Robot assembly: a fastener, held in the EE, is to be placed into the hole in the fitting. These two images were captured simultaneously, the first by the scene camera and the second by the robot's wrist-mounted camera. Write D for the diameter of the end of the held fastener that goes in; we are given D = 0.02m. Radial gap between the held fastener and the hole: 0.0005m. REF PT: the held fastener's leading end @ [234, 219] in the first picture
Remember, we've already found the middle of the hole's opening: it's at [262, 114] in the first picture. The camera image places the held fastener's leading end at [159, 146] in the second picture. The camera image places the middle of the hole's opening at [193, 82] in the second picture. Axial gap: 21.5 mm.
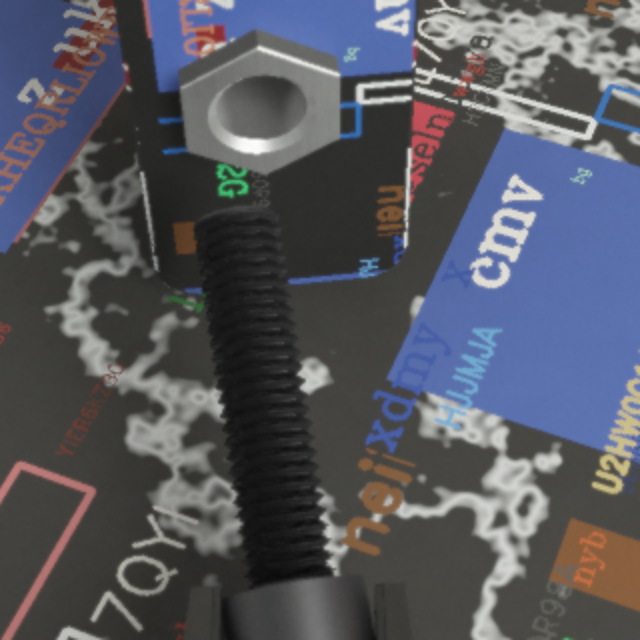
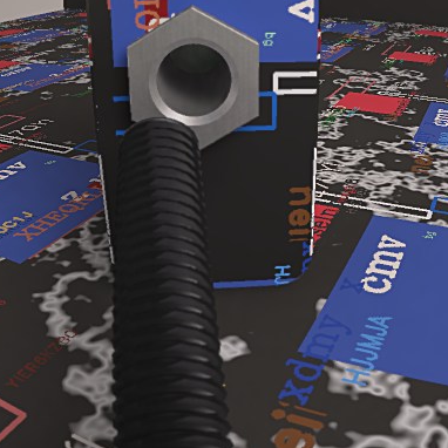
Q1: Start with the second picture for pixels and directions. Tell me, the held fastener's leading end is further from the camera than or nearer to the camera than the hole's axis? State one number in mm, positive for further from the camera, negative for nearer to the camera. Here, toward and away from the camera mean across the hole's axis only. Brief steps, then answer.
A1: The second picture: tip at [159, 146], hole at [193, 82]
The first picture: tip at [234, 219], hole at [262, 114]
Let g be the gap along the axis, d the offset away from the second picture's camera, and s the offset to the right in the second picture
s ≈ -6.5 mm
In the second picture it looks 16.0 mm out along the axis: 0.23 g + 0.97 d + 0.09 s = 16.0
In the first picture it looks 22.5 mm out along the axis: 0.71 g + 0.68 d + 0.16 s = 22.5
Solving: g = 21.7 mm, d = 12.0 mm
So: 12.0
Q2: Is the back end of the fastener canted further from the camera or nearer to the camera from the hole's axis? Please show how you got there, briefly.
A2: Tip at [159, 146]
50 mm back along its center line: [165, 325]
If it were straight, that would be at [138, 250]
The difference has a component of 82.6 px further from the camera
At about 4.67 px/mm, that's 82.6 / 4.67 = 17.7 mm
Its back end leans asin(17.7 / 50) = 21° that way, so its tip points nearer to the camera
So: Further
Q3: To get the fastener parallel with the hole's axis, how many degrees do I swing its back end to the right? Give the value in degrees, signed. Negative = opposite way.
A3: -7
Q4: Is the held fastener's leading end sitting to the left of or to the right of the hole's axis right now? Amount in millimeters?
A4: Left, 6.5 mm
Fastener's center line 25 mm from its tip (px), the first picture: [251, 325]
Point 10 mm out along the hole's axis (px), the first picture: [266, 146]
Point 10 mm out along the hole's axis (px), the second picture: [193, 91]
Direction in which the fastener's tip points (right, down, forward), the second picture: [-0.15, -0.67, 0.73]
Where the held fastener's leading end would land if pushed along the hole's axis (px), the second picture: [164, 120]
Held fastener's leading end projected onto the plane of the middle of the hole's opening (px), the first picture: [227, 149]
